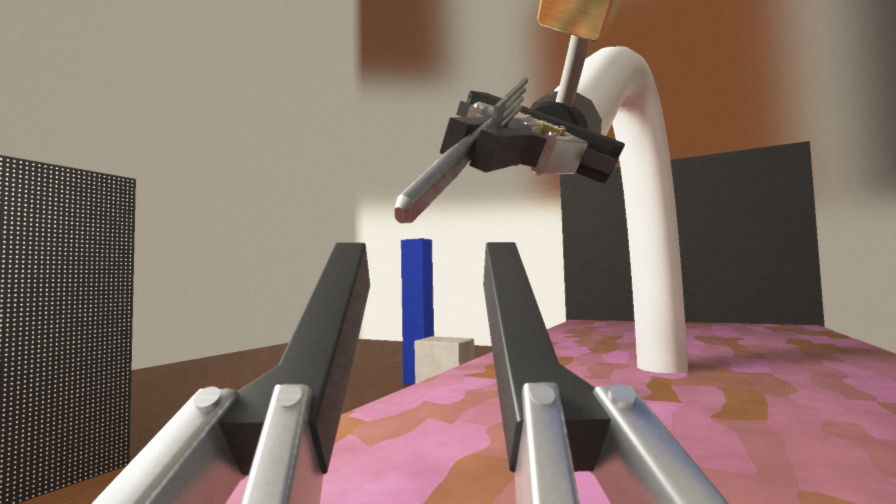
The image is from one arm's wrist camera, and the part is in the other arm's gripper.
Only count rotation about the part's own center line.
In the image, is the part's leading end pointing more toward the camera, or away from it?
toward
